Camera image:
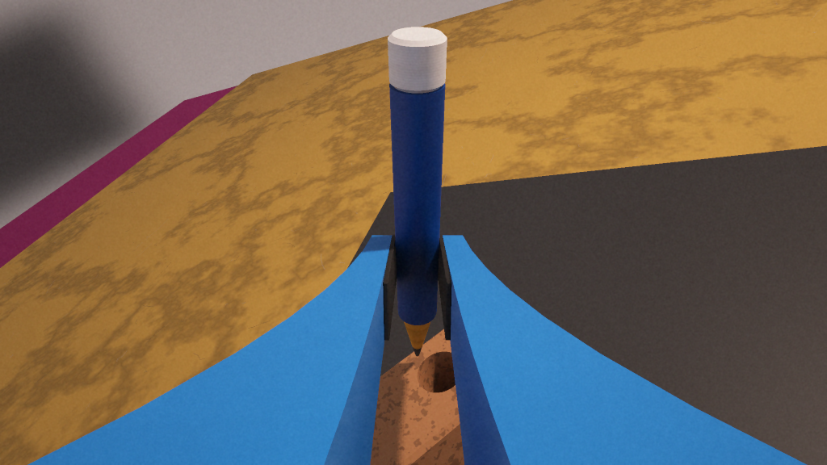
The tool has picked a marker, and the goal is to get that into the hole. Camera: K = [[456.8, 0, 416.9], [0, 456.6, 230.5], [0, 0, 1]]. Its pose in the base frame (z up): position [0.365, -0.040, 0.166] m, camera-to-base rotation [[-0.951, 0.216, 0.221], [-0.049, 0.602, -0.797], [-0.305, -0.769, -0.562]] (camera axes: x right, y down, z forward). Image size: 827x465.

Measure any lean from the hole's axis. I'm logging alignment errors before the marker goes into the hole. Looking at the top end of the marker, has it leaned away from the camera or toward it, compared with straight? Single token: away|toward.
toward
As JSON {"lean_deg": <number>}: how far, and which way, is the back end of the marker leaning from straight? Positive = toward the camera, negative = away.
{"lean_deg": 7.7}
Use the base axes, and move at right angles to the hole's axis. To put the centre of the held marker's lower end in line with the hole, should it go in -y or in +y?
+y
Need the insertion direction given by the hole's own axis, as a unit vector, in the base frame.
[0.00, 0.00, -1.00]
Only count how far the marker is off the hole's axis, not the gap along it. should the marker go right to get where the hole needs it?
yes
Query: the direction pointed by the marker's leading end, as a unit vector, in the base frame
[0.31, -0.01, -0.95]
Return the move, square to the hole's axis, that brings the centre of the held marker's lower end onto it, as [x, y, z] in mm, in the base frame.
[-8.0, 6.0, 0.0]
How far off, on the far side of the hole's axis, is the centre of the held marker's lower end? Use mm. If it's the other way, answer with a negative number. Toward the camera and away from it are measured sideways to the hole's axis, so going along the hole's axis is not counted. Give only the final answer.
8.6
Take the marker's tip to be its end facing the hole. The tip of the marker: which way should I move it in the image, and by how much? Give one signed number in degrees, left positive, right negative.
-16.1°
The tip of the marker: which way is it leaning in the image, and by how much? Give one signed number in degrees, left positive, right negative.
16.1°
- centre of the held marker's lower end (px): [417, 355]
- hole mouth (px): [440, 371]
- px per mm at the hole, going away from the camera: 2.2
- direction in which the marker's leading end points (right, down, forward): [0.00, 0.79, 0.61]
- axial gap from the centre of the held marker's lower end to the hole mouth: 4.0 mm
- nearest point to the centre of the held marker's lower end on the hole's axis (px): [437, 364]
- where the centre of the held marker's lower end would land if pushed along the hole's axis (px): [420, 361]
